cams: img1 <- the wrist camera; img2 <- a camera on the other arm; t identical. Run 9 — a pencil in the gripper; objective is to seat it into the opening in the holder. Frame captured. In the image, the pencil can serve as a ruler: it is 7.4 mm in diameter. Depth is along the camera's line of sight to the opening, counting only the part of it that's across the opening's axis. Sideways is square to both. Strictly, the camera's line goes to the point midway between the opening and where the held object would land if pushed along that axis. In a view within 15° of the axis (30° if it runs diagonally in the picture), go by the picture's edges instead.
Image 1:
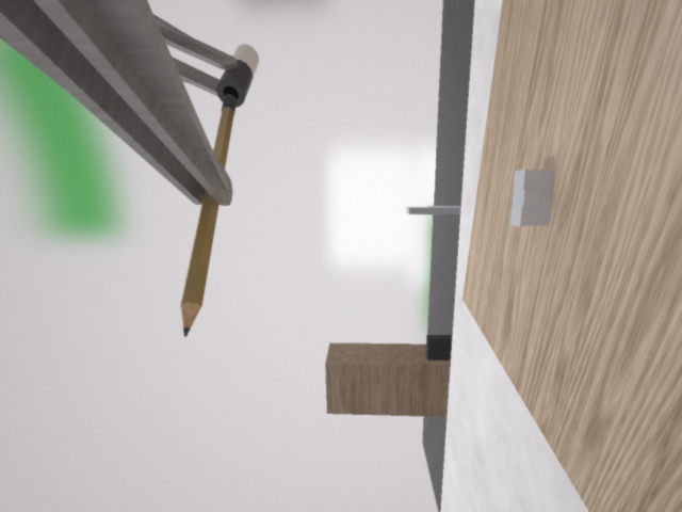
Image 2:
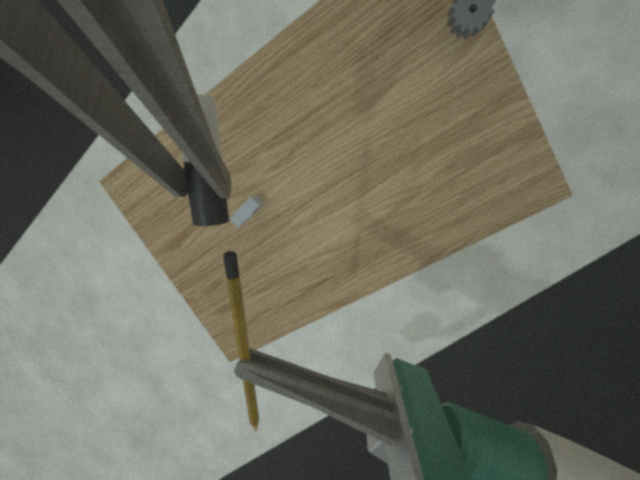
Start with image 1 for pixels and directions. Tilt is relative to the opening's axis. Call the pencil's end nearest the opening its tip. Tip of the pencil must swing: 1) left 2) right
2
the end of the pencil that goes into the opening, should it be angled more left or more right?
right
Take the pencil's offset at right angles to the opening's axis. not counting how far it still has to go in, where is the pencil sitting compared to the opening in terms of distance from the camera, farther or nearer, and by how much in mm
nearer, 7 mm
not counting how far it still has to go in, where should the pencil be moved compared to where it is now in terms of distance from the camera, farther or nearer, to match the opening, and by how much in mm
farther, 7 mm
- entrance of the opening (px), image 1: (230, 93)
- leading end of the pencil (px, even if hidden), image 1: (230, 99)
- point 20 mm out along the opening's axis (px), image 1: (223, 109)
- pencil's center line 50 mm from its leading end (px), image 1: (220, 149)
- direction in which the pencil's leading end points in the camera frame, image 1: [-0.12, -0.81, 0.58]
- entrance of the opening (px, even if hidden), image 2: (211, 222)
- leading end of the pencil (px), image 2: (229, 252)
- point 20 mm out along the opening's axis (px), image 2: (216, 258)
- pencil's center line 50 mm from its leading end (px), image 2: (240, 325)
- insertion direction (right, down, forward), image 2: [-0.02, -0.96, -0.29]
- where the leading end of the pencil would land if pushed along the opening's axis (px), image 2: (225, 220)
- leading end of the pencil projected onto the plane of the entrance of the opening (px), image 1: (236, 85)
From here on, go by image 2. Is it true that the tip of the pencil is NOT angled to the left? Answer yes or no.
no
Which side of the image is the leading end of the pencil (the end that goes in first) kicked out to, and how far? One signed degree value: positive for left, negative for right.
2°
